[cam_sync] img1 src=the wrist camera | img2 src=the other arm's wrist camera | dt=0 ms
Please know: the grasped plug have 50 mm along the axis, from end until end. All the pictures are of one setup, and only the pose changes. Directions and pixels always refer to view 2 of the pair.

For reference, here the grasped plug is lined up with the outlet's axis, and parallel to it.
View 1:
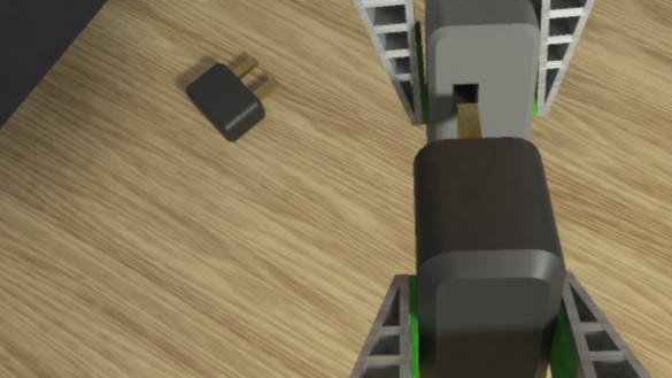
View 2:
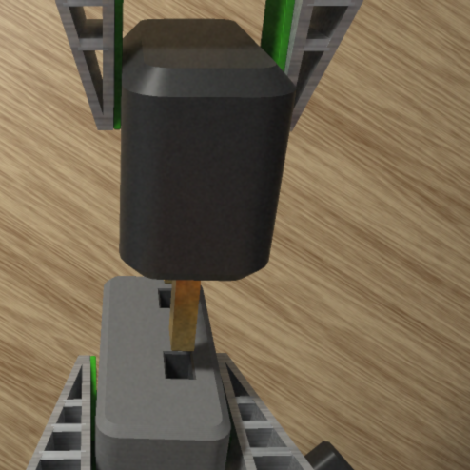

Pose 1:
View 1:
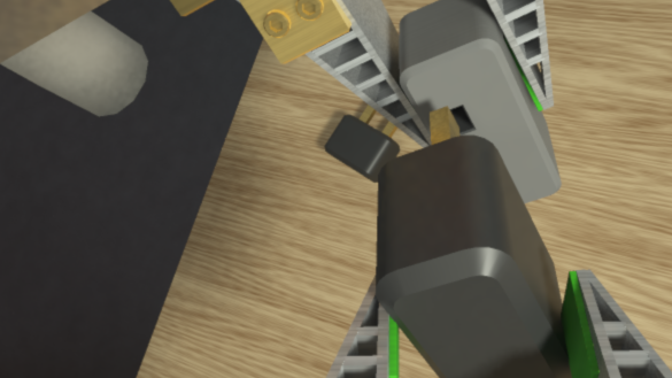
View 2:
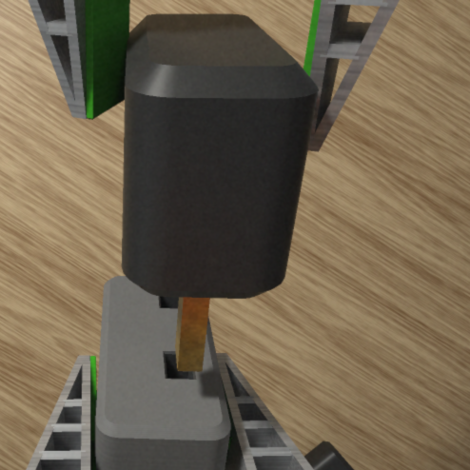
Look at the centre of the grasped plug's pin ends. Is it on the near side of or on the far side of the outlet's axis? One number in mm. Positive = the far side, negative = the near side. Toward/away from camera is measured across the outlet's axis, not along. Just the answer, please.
-7

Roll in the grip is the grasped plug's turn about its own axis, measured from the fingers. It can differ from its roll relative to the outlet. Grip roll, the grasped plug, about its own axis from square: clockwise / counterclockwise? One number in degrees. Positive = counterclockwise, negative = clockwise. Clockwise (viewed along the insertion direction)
+23.0
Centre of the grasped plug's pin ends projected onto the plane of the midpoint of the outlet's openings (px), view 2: (180, 352)

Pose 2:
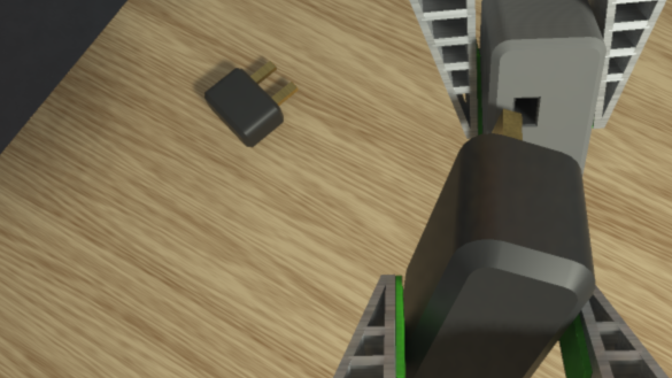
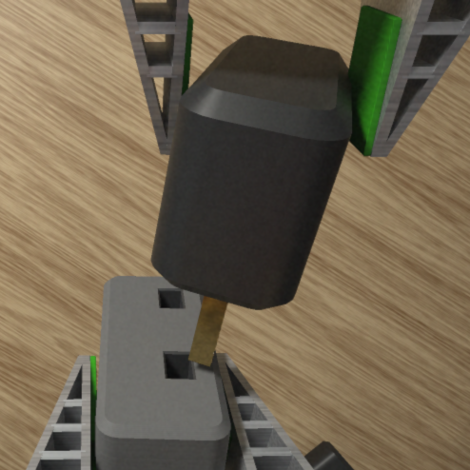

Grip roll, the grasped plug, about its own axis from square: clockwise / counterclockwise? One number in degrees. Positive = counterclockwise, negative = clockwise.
-17.8
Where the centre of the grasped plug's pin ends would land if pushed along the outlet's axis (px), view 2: (212, 329)

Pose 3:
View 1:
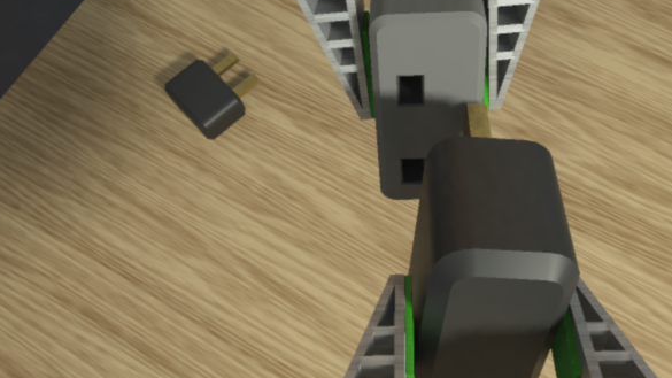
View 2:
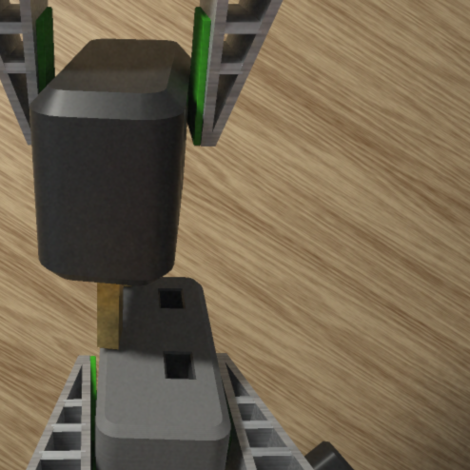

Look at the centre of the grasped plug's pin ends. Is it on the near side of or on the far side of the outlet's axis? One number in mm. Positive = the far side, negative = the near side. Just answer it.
+5

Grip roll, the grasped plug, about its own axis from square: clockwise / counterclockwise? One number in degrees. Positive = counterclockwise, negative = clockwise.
-7.0
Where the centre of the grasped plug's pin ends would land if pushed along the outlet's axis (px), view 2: (117, 310)

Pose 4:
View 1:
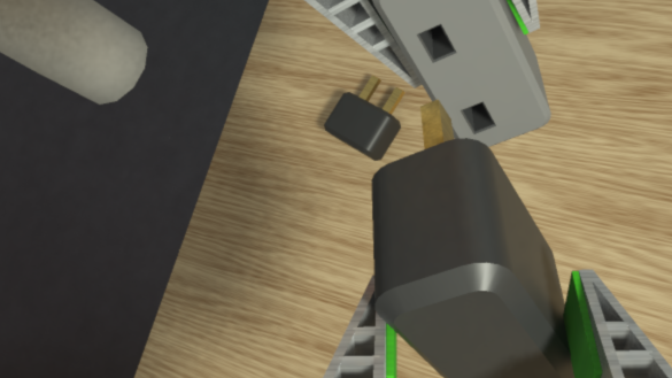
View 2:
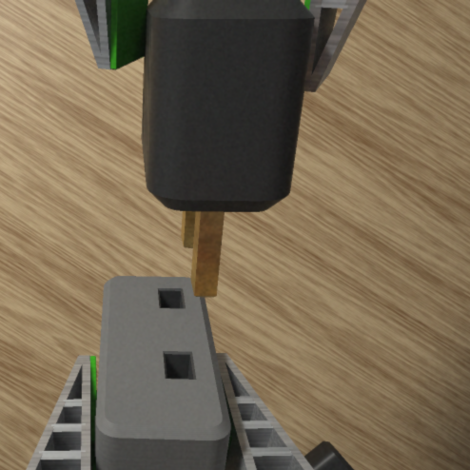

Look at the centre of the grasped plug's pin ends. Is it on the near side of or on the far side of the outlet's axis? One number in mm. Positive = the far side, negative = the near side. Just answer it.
+8

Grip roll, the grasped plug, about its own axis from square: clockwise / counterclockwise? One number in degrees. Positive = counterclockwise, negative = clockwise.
+25.0
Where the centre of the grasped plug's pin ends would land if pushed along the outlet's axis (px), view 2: (192, 308)
